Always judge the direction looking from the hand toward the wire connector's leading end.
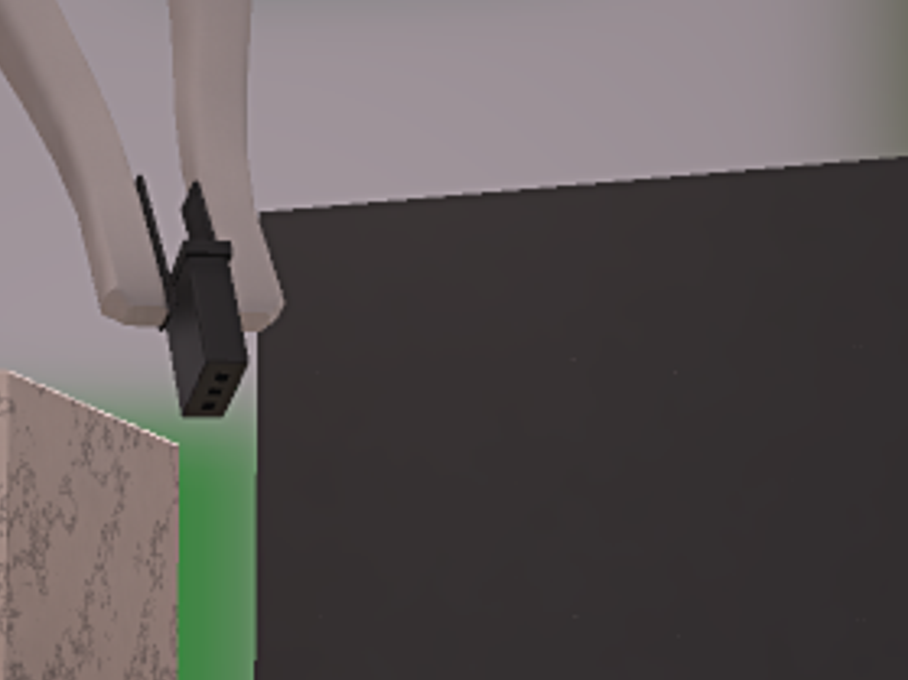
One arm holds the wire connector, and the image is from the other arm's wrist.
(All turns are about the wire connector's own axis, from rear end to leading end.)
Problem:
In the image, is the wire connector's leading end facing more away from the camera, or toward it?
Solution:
Toward
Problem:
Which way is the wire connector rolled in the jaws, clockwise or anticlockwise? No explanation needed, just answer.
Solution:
Clockwise
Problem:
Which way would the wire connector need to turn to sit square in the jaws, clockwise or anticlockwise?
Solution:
Anticlockwise
